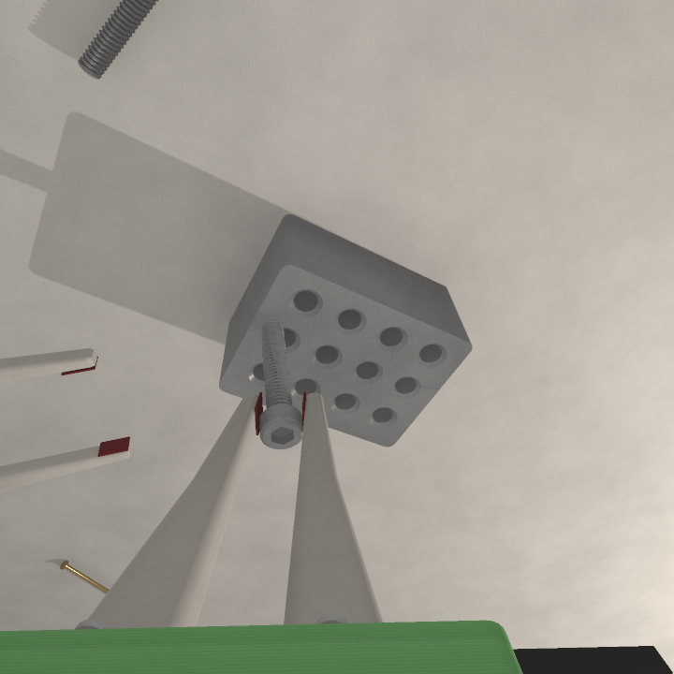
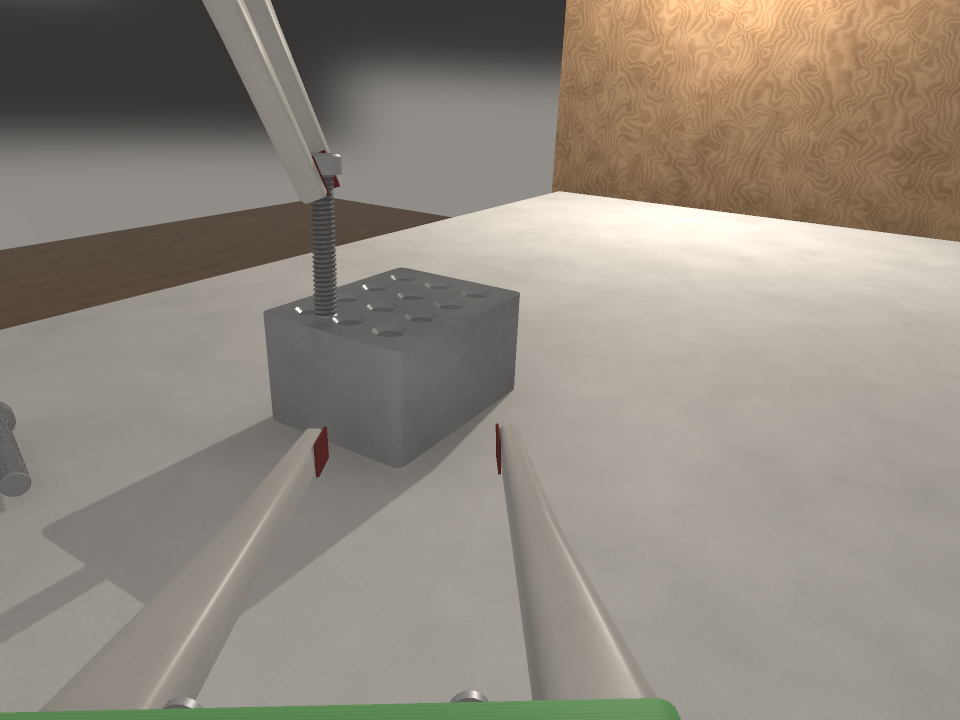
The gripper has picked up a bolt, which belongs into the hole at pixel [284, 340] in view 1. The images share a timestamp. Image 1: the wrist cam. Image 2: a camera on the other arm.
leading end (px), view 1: (272, 329)
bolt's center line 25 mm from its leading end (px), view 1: (275, 364)
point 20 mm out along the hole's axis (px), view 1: (283, 368)
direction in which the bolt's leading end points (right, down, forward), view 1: [-0.15, -0.58, 0.80]
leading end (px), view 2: (326, 315)
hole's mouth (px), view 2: (349, 319)
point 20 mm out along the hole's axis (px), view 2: (347, 274)
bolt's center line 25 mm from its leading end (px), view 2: (324, 256)
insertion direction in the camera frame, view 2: [-0.04, 0.92, 0.39]
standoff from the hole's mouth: 3 mm
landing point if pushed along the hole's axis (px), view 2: (326, 322)
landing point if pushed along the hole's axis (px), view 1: (272, 325)

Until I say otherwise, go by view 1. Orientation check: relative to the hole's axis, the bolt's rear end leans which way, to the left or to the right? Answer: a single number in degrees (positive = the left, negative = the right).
-5

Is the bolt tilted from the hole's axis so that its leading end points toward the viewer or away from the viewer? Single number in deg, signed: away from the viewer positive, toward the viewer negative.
1

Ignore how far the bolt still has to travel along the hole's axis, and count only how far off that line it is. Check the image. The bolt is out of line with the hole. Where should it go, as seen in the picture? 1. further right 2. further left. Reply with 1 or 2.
1

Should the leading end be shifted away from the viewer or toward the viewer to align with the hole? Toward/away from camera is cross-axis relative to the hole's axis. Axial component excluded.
away

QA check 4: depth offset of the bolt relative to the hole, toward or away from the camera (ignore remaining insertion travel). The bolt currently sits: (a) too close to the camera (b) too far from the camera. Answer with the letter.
a

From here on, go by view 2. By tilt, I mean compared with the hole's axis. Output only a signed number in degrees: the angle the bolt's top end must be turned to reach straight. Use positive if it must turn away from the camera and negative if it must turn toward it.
-5

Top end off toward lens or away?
away

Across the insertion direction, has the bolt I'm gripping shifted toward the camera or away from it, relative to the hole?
It has shifted toward the camera.

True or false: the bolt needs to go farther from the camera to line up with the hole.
True
